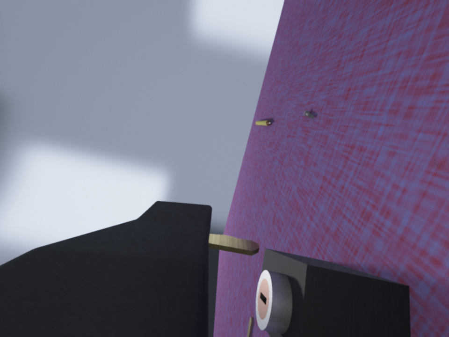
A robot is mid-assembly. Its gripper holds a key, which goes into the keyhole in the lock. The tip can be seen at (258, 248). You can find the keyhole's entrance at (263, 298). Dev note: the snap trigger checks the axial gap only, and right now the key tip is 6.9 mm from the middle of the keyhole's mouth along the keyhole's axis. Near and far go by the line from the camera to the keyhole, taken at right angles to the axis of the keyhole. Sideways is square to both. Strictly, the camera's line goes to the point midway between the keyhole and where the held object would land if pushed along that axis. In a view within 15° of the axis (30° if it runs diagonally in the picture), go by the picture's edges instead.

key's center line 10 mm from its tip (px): (233, 243)
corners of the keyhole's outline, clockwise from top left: (260, 291), (266, 298), (265, 305), (259, 297)
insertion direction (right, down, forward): [0.97, 0.22, 0.04]
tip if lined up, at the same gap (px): (246, 294)
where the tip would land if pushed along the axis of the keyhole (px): (275, 251)

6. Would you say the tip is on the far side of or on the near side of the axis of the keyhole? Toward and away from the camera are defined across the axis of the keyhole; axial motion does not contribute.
near side

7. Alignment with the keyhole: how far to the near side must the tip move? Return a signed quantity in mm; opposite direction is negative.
-9.8

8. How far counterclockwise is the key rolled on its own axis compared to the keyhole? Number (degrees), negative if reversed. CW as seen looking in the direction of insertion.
-28

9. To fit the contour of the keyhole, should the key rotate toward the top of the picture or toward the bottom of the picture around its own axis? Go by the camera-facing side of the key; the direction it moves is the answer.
up

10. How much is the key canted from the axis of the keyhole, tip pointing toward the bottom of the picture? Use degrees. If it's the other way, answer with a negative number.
-1
